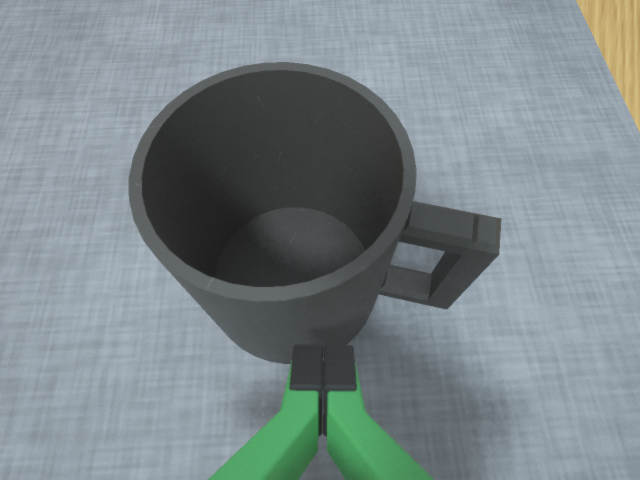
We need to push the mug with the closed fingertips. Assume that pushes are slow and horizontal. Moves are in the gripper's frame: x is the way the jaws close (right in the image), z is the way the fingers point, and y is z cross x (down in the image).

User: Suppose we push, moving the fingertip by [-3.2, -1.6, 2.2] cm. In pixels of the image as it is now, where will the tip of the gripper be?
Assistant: [219, 274]

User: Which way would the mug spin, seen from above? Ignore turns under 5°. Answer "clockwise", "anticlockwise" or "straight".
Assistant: clockwise

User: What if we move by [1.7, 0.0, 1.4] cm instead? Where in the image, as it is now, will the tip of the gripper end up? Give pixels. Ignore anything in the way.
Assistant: [380, 335]

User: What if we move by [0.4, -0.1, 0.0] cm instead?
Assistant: [336, 365]

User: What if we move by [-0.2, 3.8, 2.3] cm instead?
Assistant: [318, 398]

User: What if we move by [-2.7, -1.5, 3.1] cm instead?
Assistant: [240, 263]

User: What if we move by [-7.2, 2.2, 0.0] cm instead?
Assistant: [83, 418]

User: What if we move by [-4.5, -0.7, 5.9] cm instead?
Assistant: [211, 243]

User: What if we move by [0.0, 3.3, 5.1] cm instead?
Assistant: [323, 335]

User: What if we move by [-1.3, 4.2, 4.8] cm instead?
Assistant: [292, 356]
